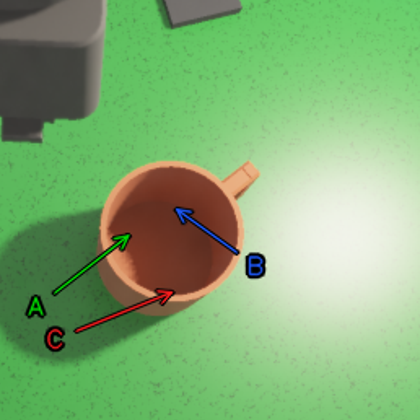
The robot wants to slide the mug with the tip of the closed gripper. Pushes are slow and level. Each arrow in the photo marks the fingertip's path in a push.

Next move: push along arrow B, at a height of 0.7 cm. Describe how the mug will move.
It slides, and turns counterclockwise by about 30° (seen from above).
